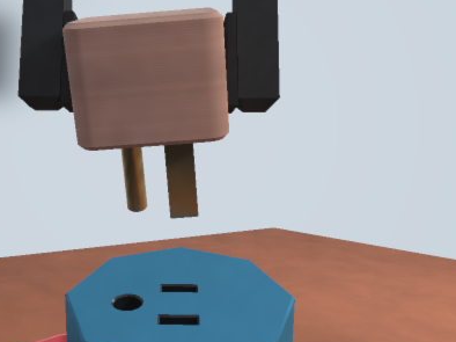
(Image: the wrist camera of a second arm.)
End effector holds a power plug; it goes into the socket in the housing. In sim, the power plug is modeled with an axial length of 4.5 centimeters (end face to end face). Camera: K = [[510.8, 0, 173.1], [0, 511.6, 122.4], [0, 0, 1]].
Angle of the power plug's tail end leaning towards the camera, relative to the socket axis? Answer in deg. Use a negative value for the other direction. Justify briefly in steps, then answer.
If it were straight, the power plug would be seen about 70° from end-on
It's seen about 66° from end-on
Its tail end leans 70 - 66 = 4° closer to the camera, so its tip points farther from the camera
Answer: 4

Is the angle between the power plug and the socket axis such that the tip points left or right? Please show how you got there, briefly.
Tip at (162, 206)
30 mm back along its center line: (150, 82)
If it were straight, that would be at (162, 80)
The difference has a component of 12.0 px left
At about 4.46 px/mm, that's 12.0 / 4.46 = 2.7 mm
Its tail end leans asin(2.7 / 30) = 5° that way, so its tip points right
Answer: Right

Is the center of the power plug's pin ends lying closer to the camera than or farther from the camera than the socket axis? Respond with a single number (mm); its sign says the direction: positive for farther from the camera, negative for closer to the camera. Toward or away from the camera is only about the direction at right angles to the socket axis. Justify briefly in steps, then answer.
Tip at (162, 206), socket at (154, 302)
Gap along the axis ≈ 16.1 mm
Pushed straight in, it lands at (162, 270)
Its miss has a component of 32.2 px farther from the camera
Scale that way ≈ 2.17 px/mm
Offset = 32.2 / 2.17 = 14.8 mm
Answer: 14.8

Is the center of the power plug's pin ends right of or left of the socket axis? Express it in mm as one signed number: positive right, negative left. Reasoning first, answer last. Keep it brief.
Tip at (162, 206), socket at (154, 302)
Gap along the axis ≈ 16.1 mm
Pushed straight in, it lands at (162, 270)
Its miss has a component of 7.2 px right
Scale that way ≈ 4.38 px/mm
Offset = 7.2 / 4.38 = 1.6 mm
Answer: 1.6

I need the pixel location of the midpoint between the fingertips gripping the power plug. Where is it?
(149, 109)

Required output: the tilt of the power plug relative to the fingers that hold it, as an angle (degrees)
23°

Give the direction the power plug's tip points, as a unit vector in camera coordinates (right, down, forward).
[0.08, 0.96, 0.25]

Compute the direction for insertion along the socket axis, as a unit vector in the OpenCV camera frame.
[-0.01, 0.98, 0.18]

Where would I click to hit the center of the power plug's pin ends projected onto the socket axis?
(154, 231)
